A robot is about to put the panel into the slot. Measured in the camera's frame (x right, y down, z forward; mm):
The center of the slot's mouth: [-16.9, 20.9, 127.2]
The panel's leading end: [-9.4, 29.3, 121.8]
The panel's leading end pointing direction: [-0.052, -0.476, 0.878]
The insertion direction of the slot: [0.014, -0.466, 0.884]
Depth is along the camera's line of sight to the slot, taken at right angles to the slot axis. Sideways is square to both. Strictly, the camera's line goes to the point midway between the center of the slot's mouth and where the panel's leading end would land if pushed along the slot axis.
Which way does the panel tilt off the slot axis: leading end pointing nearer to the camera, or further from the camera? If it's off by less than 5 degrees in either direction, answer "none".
none
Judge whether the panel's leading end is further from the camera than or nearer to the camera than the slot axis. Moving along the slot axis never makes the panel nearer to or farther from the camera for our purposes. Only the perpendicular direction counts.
Further
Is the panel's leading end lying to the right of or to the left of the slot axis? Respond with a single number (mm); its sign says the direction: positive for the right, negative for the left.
8
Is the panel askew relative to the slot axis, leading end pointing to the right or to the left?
Left
